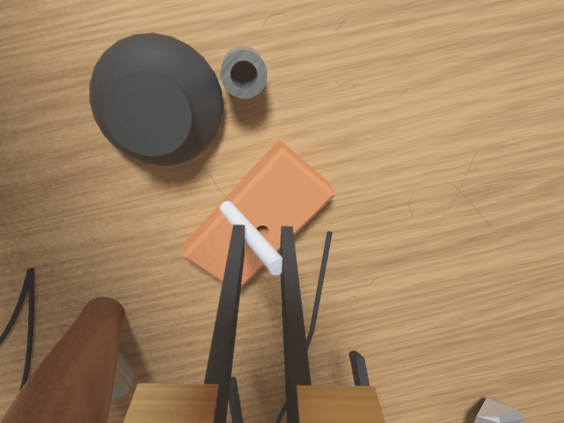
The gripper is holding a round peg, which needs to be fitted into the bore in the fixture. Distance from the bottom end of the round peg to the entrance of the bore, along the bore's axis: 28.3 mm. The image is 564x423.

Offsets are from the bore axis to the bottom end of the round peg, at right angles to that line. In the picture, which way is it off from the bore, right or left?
left
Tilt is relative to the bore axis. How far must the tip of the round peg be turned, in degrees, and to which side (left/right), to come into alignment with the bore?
21 degrees, right
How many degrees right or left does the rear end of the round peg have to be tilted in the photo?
21° left.
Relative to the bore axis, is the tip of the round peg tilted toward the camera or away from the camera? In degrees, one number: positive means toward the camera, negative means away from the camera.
0
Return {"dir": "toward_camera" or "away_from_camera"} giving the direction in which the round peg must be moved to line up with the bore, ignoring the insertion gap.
{"dir": "away_from_camera"}
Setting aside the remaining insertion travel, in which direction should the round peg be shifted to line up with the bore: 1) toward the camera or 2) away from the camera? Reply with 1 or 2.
2
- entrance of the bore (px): (262,231)
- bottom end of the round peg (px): (226,207)
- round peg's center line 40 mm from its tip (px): (273,262)
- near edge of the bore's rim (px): (262,225)
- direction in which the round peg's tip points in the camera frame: [-0.45, -0.40, 0.80]
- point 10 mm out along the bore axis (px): (263,242)
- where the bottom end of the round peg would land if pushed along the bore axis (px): (228,179)
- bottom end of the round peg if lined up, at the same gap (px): (266,265)
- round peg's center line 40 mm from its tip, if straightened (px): (223,269)
